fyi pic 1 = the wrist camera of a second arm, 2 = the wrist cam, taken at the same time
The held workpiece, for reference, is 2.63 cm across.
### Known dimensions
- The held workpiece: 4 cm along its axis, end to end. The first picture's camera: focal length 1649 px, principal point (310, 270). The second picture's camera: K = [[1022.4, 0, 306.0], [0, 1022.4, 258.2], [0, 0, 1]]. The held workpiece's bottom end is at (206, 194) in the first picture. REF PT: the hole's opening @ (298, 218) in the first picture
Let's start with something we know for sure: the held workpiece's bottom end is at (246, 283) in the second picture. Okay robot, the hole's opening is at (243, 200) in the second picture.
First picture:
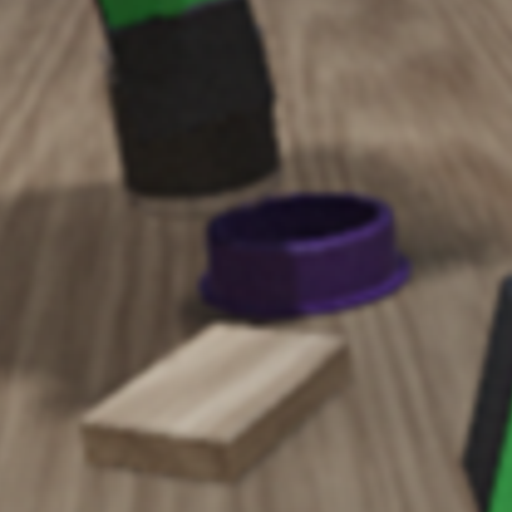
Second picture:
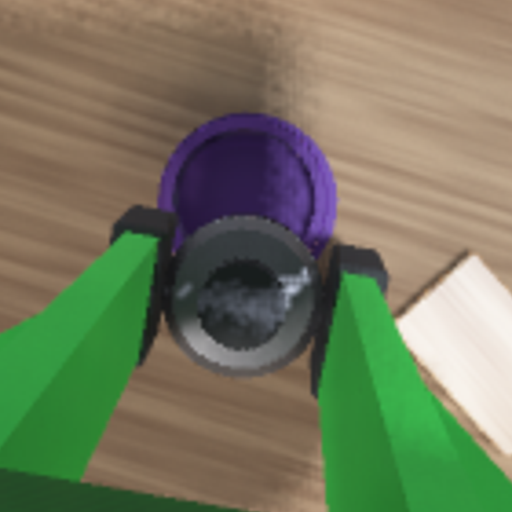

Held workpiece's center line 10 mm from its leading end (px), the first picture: (197, 137)
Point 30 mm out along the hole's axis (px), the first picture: (281, 44)
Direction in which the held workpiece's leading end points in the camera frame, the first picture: [0.12, 0.91, 0.39]
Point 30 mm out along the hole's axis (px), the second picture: (229, 191)
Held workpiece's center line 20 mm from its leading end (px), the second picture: (244, 294)
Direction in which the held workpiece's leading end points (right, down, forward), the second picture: [-0.04, -0.06, 1.00]
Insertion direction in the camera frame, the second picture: [0.01, -0.01, 1.00]
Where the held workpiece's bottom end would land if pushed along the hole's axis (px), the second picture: (248, 282)
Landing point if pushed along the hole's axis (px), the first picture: (211, 237)
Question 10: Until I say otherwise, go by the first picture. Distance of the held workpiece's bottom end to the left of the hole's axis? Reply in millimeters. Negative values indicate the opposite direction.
15
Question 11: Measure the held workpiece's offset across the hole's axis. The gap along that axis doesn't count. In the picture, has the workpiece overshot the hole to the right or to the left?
It has overshot to the left.
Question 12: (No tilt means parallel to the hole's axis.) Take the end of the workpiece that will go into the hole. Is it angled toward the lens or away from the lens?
Away from the lens
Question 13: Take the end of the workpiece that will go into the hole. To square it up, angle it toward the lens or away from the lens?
Toward the lens
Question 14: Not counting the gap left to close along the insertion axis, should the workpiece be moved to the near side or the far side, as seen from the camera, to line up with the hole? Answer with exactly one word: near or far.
far
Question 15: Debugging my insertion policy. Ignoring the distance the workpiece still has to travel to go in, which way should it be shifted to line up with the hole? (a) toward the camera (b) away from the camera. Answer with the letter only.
b
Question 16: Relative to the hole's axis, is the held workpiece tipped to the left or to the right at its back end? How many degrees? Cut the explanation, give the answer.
2° left
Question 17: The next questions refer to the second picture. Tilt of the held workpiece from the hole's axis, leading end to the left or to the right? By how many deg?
3° left
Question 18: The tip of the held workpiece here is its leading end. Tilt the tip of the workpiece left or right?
Right
